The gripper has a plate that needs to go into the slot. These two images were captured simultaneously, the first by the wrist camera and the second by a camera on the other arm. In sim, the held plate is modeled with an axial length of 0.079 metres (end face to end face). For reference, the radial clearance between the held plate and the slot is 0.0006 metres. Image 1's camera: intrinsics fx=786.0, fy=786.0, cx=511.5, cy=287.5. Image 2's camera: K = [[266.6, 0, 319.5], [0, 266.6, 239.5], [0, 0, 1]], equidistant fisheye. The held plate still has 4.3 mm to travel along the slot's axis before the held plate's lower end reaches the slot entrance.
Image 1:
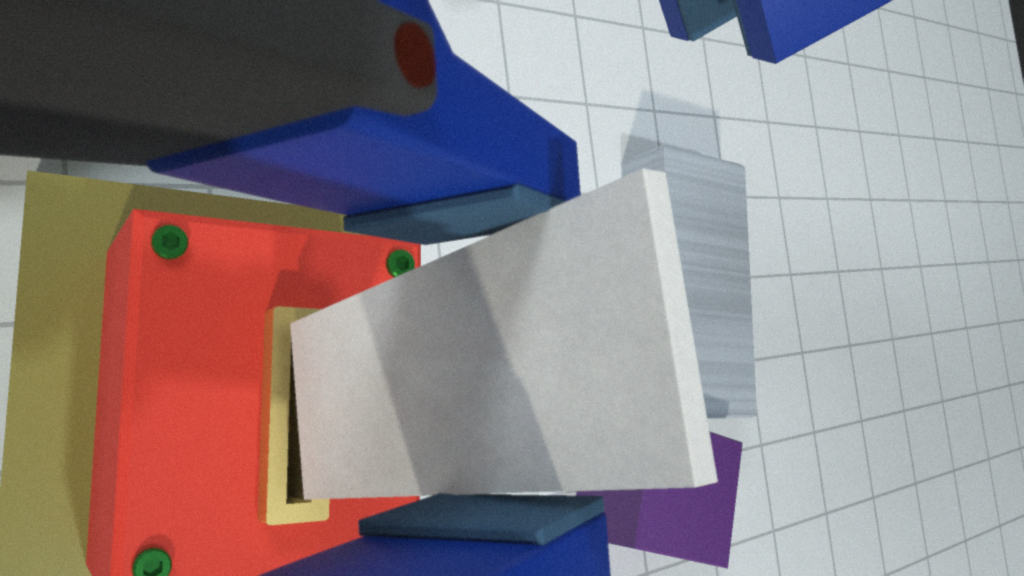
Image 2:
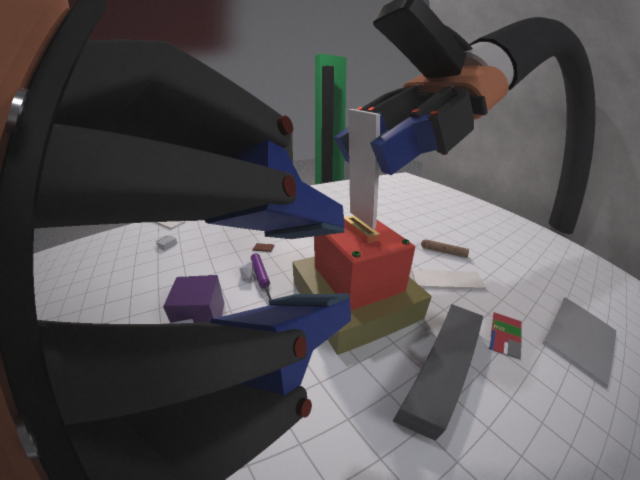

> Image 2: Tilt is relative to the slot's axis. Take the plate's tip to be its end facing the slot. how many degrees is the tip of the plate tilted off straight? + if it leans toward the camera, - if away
-8°
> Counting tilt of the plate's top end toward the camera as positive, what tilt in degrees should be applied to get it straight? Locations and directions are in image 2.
-8°
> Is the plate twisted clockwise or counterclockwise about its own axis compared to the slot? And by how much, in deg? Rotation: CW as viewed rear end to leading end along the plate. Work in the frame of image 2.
Counterclockwise, 5°
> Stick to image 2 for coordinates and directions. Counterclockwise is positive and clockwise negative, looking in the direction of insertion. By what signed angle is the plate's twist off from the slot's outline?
+5°
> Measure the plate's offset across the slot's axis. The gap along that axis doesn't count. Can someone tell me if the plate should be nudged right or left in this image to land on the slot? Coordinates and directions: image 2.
It should be nudged left.
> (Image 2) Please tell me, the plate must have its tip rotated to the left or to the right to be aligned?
To the left.
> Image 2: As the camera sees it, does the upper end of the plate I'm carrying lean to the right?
No
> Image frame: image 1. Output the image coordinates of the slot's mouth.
[301, 413]
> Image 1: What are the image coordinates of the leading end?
[305, 409]
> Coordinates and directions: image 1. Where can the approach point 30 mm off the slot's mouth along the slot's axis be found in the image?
[369, 412]
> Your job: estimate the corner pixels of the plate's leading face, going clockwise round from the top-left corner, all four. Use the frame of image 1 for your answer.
[289, 323], [307, 323], [321, 496], [303, 499]
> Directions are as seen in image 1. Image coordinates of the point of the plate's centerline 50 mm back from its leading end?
[487, 366]
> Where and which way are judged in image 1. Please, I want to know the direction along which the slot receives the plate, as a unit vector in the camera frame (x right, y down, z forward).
[-0.54, 0.14, 0.83]
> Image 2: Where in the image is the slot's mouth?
[360, 225]
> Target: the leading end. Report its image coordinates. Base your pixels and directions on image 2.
[362, 220]
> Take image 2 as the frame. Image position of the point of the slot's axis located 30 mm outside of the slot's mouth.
[363, 186]
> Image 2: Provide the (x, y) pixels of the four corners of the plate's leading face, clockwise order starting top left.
[349, 212], [353, 211], [376, 228], [372, 229]
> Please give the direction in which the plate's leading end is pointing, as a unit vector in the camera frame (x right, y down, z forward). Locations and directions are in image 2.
[0.06, 0.81, 0.58]
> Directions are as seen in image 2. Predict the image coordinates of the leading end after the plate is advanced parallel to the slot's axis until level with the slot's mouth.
[361, 225]
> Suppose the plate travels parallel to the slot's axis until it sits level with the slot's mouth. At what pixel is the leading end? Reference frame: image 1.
[297, 409]
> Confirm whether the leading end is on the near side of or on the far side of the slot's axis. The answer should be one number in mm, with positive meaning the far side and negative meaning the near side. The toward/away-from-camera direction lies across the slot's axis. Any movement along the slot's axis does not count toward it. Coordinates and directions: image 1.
-0.7
